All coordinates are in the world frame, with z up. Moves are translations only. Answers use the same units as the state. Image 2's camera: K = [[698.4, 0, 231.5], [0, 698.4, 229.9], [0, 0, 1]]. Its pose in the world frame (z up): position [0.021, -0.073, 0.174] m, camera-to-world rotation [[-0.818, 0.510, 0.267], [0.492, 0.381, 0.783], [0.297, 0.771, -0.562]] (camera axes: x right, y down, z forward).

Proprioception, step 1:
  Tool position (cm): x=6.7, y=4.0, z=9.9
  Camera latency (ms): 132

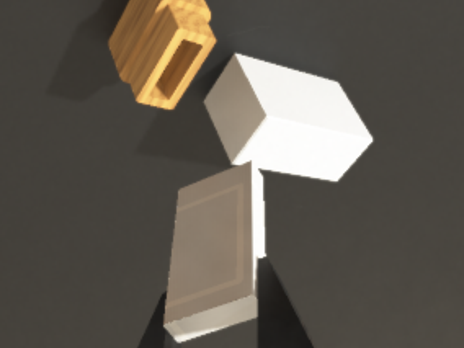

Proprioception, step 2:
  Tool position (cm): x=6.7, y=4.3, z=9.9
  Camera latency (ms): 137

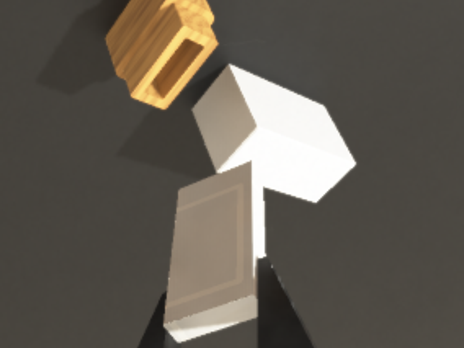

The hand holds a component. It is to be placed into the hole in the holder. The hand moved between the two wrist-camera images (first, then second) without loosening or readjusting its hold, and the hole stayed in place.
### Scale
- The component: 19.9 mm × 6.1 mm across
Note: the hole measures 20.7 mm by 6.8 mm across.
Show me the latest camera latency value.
137 ms

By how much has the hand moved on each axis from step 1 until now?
x=0.0, y=0.3, z=0.0
